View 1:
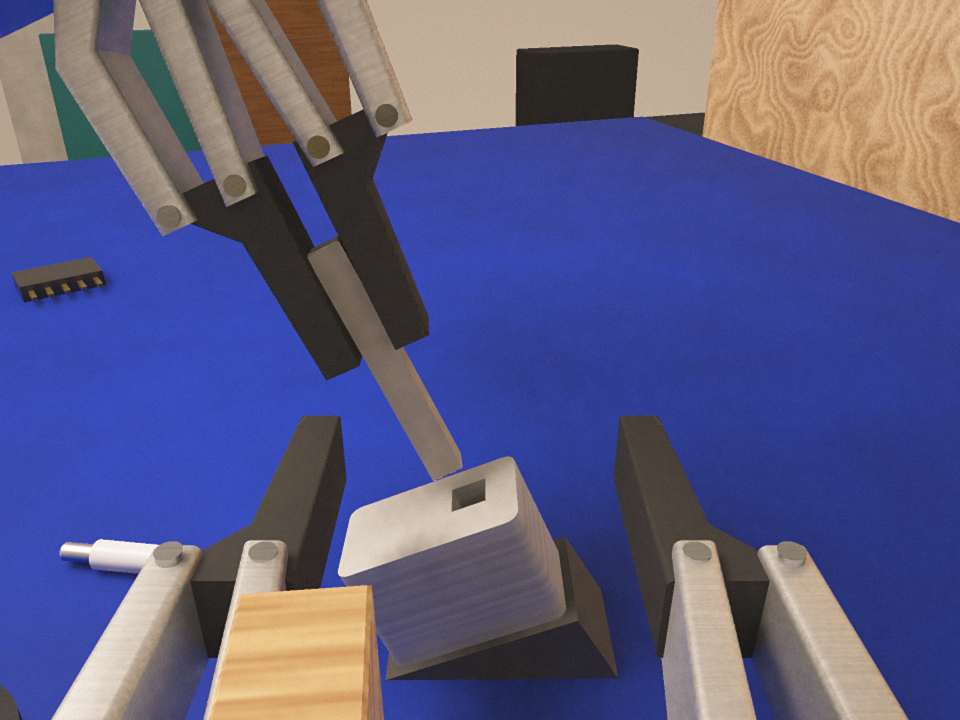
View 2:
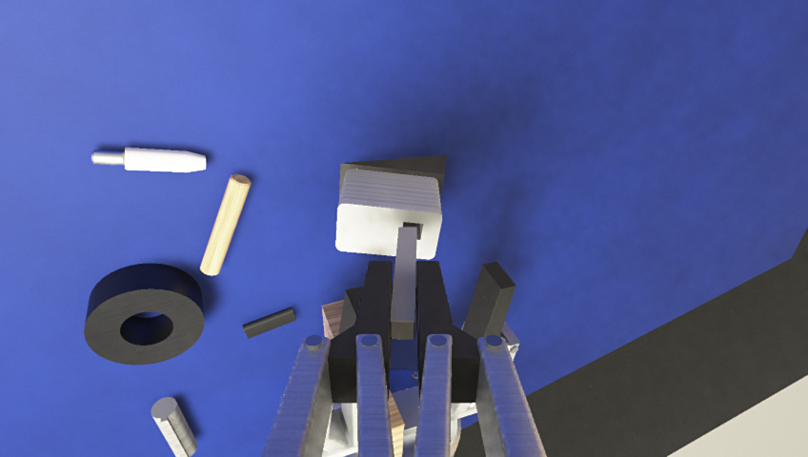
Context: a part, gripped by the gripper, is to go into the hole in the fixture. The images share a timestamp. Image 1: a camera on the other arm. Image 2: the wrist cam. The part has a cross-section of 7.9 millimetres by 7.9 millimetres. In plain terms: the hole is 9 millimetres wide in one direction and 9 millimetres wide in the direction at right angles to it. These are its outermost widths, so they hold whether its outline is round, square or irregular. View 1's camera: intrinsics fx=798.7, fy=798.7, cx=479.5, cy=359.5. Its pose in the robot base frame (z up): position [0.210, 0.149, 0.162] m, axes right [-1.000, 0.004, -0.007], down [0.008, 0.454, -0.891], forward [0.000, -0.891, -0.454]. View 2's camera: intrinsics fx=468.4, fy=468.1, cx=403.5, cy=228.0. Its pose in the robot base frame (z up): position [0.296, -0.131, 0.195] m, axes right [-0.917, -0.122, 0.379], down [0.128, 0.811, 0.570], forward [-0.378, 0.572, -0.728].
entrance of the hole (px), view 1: (468, 494)
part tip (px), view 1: (447, 468)
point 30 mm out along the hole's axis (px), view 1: (417, 396)
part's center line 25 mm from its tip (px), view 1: (400, 383)
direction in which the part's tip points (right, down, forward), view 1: [0.43, 0.84, 0.32]
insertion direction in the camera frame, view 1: [0.39, 0.82, 0.42]
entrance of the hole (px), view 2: (412, 231)
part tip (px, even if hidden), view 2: (407, 234)
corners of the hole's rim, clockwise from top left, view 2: (403, 221), (423, 223), (420, 239), (401, 238)
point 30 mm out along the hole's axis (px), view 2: (413, 274)
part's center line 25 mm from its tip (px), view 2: (405, 266)
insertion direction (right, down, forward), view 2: [0.00, -0.58, 0.82]
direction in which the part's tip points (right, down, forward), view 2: [0.04, -0.49, 0.87]
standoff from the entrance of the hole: 0.0073 m
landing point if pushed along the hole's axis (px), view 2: (407, 224)
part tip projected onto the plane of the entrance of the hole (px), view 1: (459, 490)
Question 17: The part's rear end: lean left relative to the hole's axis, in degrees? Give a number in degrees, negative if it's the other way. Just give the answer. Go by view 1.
1
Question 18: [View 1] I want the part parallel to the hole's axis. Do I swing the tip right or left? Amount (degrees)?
1° left
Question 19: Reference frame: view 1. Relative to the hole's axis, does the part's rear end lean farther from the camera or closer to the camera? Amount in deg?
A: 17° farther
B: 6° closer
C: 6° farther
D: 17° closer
C
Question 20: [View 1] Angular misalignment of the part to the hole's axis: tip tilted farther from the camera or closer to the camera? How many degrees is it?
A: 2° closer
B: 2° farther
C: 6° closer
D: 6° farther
C
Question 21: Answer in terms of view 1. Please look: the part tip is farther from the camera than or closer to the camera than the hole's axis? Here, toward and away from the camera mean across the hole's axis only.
farther
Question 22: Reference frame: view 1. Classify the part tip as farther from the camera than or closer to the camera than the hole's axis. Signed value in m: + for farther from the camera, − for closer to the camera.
0.0037
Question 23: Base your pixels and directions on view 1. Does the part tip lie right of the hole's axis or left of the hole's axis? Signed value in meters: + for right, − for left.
-0.0014
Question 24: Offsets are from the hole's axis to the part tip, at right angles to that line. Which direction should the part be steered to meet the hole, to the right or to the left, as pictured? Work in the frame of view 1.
It should be steered to the right.
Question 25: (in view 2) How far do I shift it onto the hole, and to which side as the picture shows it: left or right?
1.9 mm to the right
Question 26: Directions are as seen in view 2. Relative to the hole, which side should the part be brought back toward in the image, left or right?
Right
